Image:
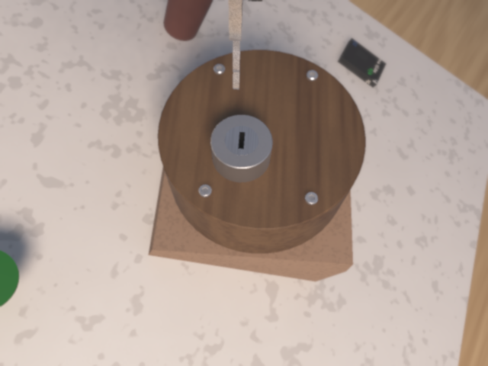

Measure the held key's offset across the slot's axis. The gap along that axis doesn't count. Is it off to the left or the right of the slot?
left
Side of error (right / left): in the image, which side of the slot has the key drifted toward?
Left
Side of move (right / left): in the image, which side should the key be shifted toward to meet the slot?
Right
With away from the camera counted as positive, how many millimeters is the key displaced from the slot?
3.6 mm
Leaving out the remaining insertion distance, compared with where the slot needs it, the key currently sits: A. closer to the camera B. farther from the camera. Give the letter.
B
